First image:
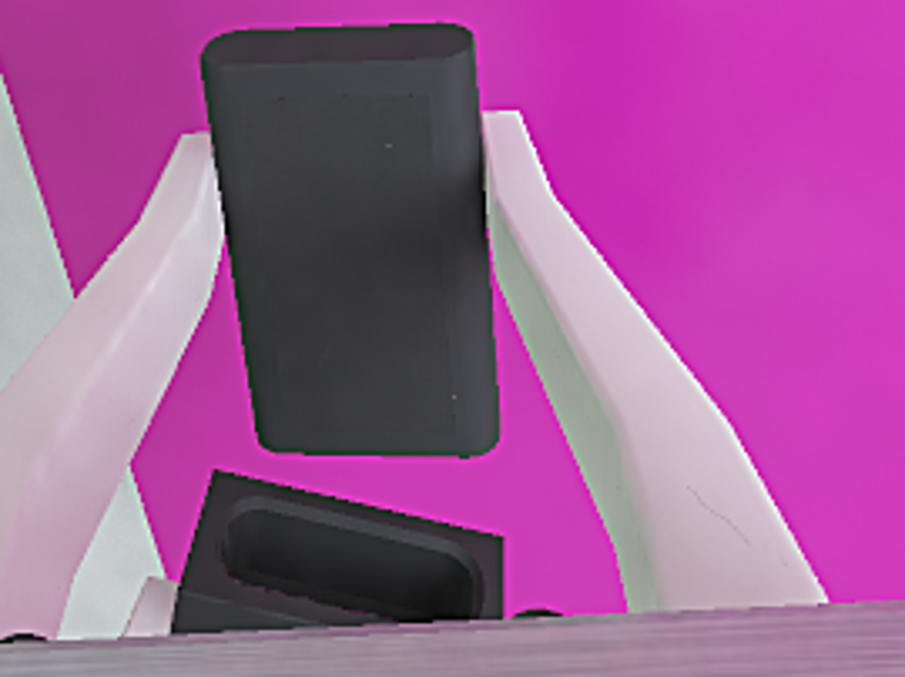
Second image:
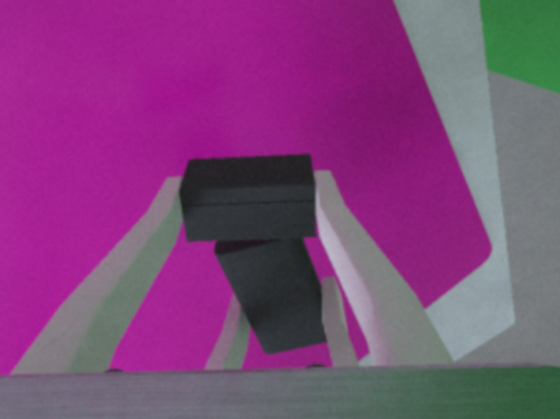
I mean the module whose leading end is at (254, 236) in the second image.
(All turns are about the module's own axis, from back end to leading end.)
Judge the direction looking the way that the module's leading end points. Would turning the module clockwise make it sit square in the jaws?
No
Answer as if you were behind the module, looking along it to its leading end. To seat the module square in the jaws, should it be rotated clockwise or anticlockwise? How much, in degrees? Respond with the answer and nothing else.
6 degrees anticlockwise
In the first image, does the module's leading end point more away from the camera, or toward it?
Away
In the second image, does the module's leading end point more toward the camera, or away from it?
Toward
